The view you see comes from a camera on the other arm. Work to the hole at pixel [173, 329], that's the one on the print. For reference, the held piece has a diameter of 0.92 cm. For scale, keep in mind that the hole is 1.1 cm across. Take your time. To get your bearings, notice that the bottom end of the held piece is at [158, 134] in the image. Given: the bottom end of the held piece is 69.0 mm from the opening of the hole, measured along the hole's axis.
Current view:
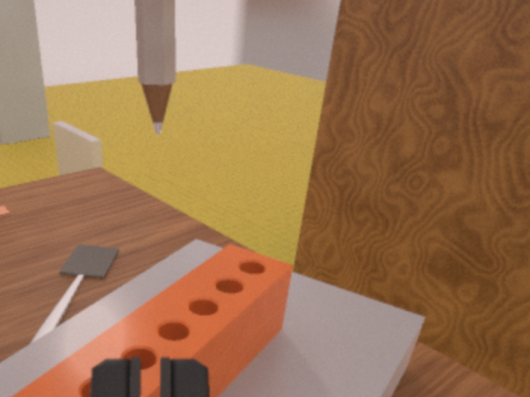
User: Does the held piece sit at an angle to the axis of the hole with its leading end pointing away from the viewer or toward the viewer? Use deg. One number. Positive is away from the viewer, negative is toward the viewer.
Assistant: -3
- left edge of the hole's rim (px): [158, 329]
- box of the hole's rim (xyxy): [158, 320, 189, 339]
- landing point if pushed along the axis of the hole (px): [158, 346]
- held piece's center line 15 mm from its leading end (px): [156, 68]
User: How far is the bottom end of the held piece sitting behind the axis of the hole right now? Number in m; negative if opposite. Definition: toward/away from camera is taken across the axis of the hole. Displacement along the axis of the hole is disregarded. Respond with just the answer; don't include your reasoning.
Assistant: -0.010
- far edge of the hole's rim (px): [173, 320]
